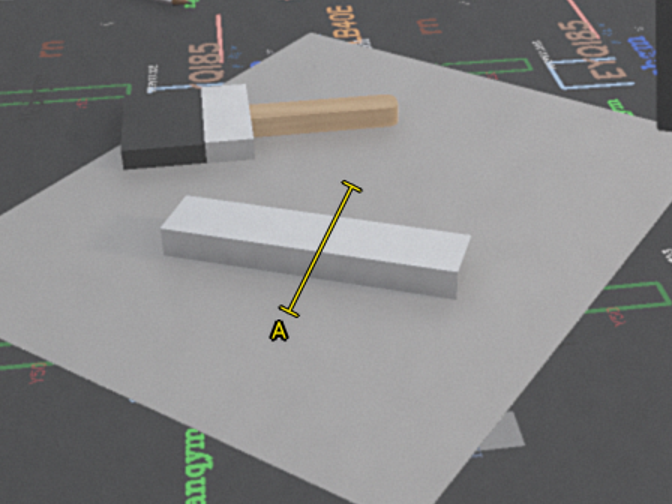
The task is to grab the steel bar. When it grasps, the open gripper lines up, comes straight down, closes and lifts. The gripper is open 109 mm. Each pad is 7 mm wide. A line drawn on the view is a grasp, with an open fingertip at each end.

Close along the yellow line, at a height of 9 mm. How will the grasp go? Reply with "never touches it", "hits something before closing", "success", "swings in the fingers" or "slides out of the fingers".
success
